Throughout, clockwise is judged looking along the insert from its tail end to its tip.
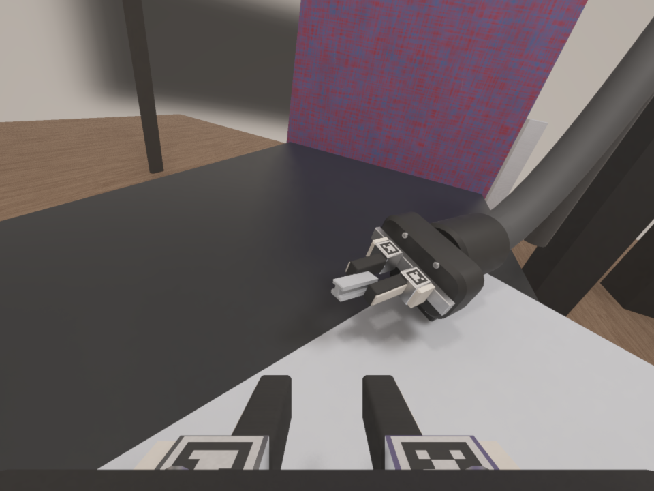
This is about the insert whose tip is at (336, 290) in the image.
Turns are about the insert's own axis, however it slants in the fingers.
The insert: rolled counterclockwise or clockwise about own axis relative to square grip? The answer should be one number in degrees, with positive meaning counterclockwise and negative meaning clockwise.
-17
